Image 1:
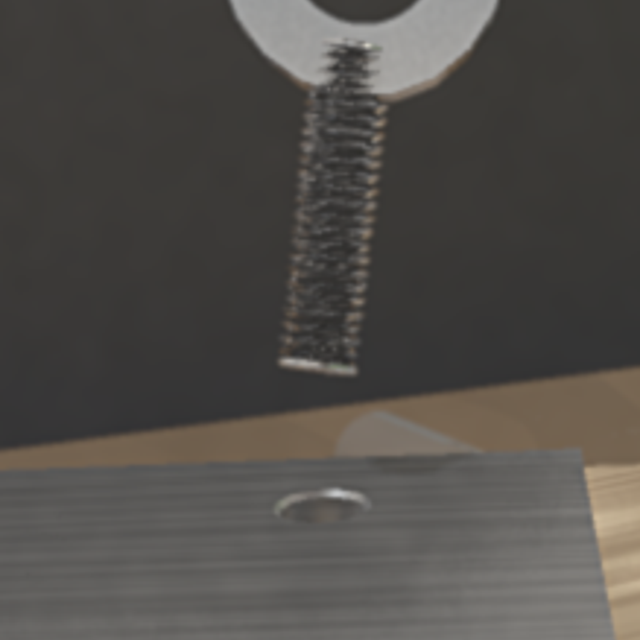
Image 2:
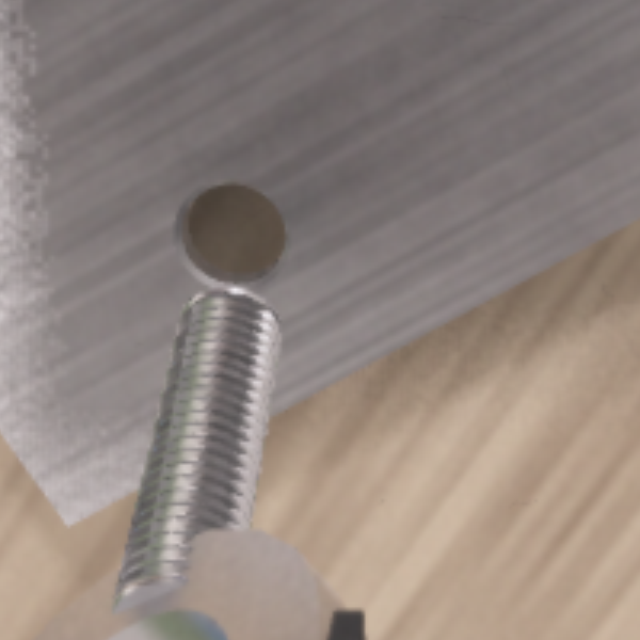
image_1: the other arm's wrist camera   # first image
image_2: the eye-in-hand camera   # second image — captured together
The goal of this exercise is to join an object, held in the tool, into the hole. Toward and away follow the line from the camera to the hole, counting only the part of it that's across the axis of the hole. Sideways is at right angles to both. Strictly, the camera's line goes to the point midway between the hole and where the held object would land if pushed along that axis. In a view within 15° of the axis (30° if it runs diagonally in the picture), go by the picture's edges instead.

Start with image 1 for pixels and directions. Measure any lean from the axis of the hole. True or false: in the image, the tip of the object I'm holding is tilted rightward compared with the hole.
False

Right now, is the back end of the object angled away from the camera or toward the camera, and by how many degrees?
Away from the camera, 18 degrees

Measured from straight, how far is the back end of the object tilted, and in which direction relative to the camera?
18°, away from the camera

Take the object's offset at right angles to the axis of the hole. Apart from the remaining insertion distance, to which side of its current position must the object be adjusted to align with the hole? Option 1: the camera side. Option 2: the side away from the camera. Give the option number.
1
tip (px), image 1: (317, 369)
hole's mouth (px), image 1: (322, 505)
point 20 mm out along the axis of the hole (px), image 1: (308, 303)
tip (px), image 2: (231, 323)
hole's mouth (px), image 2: (232, 236)
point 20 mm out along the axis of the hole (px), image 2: (187, 311)
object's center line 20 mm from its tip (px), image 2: (194, 509)
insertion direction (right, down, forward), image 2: [-0.02, -0.30, 0.95]
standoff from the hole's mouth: 13 mm
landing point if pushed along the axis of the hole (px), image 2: (256, 275)
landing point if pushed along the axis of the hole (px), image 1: (325, 493)
